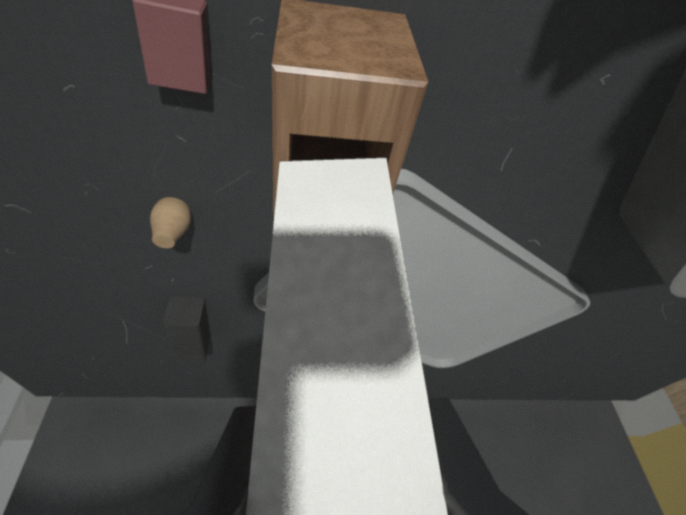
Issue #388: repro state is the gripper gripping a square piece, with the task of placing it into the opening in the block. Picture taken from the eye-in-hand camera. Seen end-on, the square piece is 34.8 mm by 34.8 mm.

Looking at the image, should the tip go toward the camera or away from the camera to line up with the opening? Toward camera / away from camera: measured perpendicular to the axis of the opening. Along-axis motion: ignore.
away
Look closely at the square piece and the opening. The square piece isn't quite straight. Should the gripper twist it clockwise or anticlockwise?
clockwise
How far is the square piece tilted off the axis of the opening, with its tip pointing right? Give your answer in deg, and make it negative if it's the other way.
0
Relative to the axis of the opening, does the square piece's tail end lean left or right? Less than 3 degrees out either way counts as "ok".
ok
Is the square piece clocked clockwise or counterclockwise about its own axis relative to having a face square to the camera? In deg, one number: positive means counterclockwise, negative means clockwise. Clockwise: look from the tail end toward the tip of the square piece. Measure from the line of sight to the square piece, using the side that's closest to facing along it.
0
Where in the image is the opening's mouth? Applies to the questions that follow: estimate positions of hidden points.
x=336, y=178
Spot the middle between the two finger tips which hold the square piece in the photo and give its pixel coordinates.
x=343, y=439
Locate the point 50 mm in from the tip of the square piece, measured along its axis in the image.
x=339, y=318
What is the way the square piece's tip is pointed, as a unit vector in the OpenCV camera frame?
[-0.04, -0.79, 0.62]
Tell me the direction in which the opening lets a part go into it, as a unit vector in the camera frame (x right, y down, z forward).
[-0.04, -0.79, 0.62]
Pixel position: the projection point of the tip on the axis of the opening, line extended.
x=337, y=214
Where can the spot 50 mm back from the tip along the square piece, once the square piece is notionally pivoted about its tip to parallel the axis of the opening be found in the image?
x=339, y=318
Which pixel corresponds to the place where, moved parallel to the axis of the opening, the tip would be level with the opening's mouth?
x=333, y=160
